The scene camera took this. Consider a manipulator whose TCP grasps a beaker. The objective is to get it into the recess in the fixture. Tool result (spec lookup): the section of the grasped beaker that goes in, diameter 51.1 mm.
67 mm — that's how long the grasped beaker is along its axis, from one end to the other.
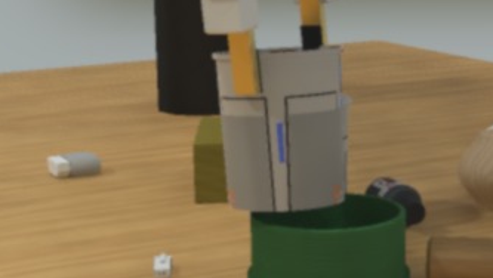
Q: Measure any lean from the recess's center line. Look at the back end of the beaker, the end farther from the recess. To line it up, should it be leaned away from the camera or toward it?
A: Toward it
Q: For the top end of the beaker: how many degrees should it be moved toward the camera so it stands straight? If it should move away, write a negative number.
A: +5°
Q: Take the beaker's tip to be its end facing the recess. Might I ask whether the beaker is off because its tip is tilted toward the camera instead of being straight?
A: Yes
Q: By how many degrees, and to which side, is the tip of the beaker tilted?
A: 2° to the right
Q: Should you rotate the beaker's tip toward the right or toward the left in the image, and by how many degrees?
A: Toward the left, 2°
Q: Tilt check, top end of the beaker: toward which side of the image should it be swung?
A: Right
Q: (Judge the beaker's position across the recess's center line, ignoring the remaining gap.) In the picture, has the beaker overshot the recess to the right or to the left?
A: It has overshot to the left.
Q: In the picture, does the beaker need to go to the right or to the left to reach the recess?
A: It needs to go to the right.
